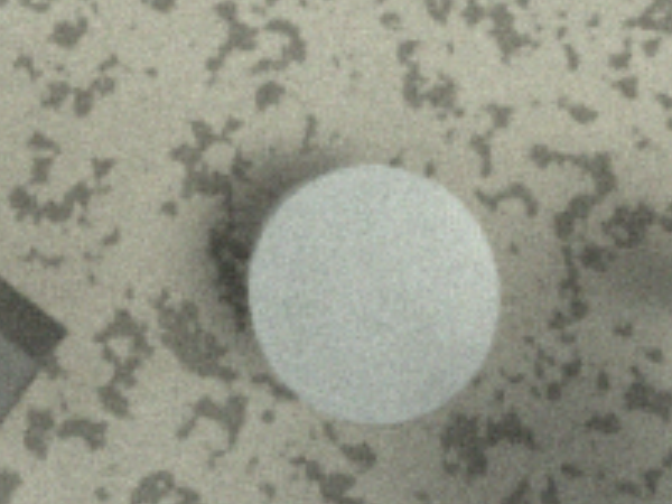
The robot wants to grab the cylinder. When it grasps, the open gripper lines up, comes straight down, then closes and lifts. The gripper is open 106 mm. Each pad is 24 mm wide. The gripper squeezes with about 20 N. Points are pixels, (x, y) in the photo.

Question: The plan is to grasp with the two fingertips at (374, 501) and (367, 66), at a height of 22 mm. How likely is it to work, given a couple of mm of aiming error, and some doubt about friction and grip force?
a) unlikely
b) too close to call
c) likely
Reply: c
